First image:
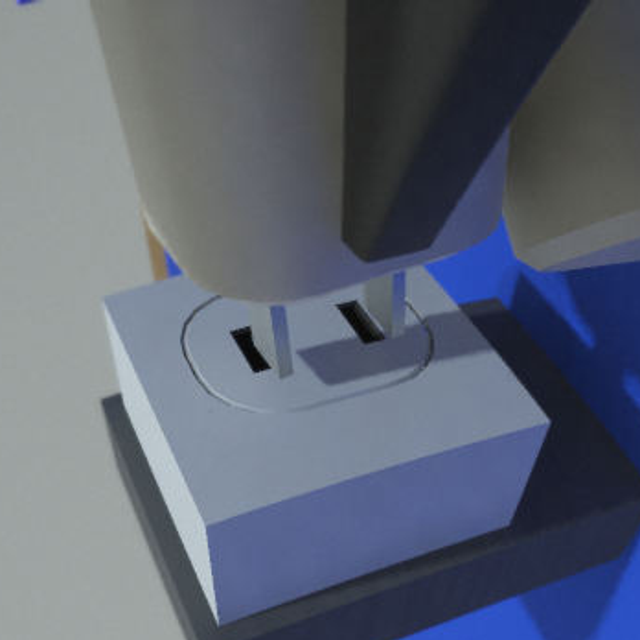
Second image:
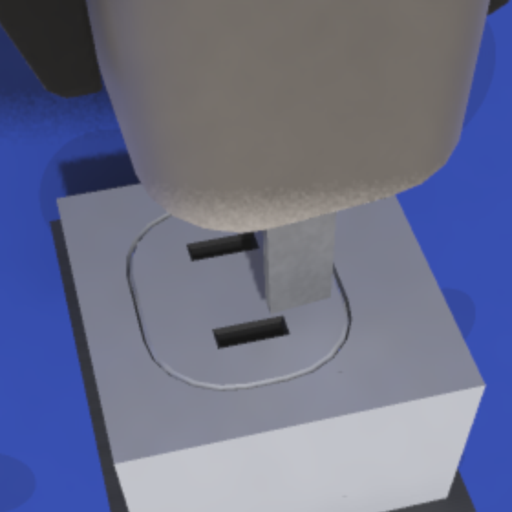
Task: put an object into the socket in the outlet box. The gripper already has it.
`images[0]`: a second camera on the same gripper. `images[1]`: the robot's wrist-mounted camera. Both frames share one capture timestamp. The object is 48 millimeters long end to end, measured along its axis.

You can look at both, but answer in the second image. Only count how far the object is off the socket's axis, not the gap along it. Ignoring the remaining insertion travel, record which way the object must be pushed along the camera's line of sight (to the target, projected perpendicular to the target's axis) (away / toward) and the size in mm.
Toward, 1 mm

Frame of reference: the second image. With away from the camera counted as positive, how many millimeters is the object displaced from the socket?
1 mm

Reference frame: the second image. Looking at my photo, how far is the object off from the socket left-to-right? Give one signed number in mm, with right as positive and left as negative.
+5 mm

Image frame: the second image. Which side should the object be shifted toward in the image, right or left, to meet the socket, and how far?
Left, 5 mm

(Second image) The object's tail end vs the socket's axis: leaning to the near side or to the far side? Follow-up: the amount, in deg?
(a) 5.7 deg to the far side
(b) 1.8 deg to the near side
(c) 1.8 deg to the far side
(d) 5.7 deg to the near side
d

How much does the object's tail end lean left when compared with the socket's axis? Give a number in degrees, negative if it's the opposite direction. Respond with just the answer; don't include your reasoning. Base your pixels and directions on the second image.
1.2

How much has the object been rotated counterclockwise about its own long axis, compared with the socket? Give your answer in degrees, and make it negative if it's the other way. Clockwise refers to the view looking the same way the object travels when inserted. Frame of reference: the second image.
2.8

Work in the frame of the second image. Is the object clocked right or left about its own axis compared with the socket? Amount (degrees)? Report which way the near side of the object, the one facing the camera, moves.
Right, 2.8 deg

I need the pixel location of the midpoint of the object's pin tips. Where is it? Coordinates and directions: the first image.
[329, 340]

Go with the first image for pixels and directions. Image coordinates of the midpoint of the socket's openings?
[307, 334]

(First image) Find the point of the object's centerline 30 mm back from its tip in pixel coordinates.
[307, 74]

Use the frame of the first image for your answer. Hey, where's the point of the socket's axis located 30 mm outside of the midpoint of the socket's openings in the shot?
[317, 84]

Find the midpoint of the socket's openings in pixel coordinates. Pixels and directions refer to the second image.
[236, 287]

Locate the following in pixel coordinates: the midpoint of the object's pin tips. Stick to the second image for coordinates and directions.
[279, 254]

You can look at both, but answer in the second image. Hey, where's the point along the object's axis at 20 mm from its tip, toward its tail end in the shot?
[274, 47]

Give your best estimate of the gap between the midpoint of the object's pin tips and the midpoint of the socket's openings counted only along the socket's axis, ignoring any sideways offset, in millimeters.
3 mm

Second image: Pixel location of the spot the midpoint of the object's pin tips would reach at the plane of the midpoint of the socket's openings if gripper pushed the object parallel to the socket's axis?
[279, 277]

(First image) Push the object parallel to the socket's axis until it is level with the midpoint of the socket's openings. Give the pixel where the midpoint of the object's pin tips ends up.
[328, 360]

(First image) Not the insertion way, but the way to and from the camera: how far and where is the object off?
4 mm too close to the camera

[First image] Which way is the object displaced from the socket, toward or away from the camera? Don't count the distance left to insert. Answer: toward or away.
toward
